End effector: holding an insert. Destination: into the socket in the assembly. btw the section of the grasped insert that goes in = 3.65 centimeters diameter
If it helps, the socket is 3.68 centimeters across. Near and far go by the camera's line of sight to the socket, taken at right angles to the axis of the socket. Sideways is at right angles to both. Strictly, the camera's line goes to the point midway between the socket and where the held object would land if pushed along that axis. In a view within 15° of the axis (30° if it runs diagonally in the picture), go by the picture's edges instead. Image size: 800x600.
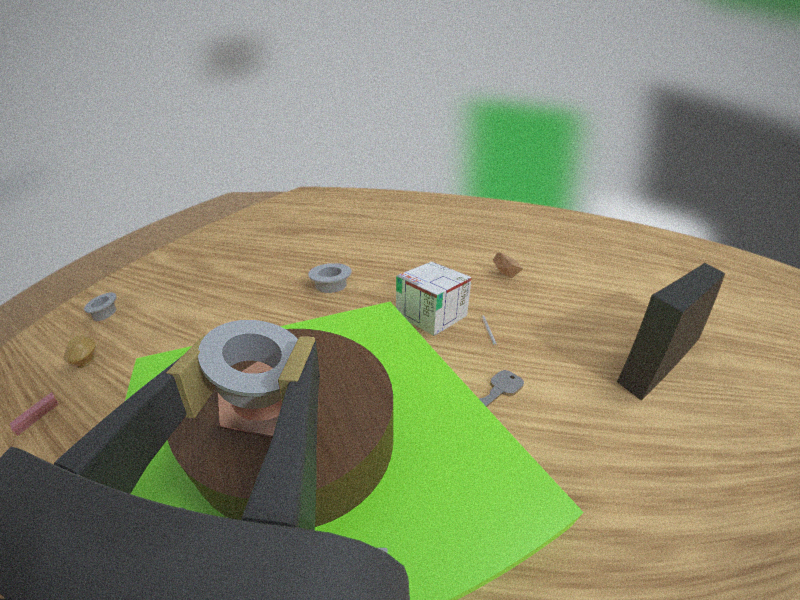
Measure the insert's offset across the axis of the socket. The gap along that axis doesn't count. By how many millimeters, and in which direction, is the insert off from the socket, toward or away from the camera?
6 mm toward the camera
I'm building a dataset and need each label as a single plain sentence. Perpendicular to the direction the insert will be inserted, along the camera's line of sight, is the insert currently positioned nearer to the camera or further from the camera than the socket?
It is positioned nearer to the camera.
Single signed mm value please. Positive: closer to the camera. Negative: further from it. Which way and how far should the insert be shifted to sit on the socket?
-6
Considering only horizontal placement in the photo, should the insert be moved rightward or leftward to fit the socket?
It should be moved rightward.
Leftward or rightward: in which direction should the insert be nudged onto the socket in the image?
Rightward
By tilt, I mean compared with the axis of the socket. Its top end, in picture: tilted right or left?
right
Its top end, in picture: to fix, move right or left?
left
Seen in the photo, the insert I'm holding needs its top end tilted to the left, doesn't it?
Yes
